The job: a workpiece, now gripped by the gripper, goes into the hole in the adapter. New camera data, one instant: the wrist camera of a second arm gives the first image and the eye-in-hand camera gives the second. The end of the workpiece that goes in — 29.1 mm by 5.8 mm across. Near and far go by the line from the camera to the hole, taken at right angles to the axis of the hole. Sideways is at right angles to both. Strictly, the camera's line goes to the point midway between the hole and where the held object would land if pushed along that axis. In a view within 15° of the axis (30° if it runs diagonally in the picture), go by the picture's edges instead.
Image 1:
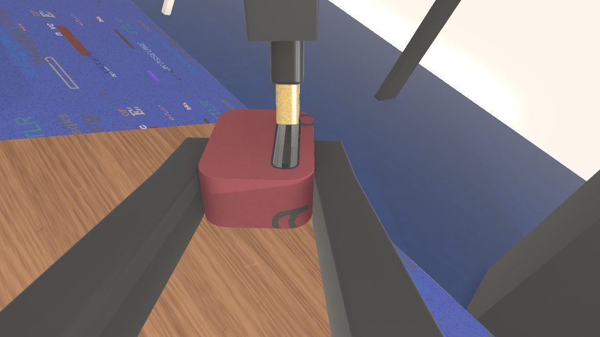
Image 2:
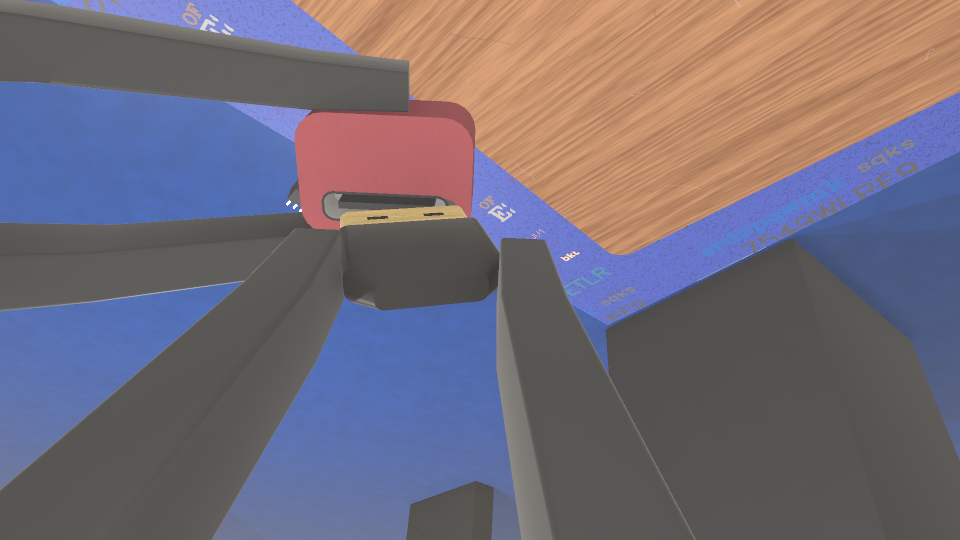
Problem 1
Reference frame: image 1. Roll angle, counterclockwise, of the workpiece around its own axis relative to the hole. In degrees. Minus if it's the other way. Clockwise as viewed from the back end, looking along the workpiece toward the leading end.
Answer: 0
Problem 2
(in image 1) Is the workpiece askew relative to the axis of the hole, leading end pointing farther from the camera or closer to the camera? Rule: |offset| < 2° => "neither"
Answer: Closer
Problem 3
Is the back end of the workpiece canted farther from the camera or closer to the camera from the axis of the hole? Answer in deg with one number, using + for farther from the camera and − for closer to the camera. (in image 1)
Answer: 16
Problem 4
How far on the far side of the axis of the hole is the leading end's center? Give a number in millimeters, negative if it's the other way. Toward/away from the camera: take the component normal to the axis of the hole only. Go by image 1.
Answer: 4.9
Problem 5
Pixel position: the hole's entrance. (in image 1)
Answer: (287, 140)
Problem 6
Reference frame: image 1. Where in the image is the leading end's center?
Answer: (289, 116)
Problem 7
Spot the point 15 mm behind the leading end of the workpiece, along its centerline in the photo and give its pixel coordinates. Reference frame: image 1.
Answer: (289, 63)
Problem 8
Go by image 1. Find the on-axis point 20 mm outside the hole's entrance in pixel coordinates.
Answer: (287, 74)
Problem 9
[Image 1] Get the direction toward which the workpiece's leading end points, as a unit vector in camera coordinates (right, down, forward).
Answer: [-0.01, 0.96, 0.29]
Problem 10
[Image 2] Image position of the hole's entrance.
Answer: (385, 208)
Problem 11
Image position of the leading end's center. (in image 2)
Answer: (402, 219)
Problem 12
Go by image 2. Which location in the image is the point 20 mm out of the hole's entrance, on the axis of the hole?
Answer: (371, 243)
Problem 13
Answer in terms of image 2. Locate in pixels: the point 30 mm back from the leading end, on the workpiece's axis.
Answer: (426, 277)
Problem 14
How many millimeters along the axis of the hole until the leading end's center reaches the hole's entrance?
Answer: 5.4 mm
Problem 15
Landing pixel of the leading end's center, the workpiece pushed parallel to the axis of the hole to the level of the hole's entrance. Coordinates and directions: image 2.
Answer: (405, 210)
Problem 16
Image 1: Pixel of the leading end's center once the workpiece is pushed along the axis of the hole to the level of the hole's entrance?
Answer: (289, 132)
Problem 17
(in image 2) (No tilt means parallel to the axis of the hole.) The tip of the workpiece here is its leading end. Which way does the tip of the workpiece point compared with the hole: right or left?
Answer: Left
